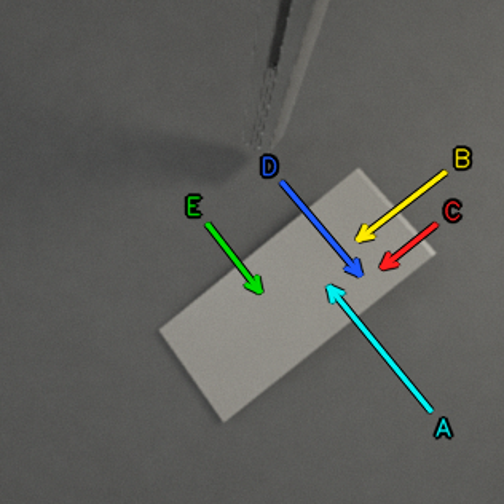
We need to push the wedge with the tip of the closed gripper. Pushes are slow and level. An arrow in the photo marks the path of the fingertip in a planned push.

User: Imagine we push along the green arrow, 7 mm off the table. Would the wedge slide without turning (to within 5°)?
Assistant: No.
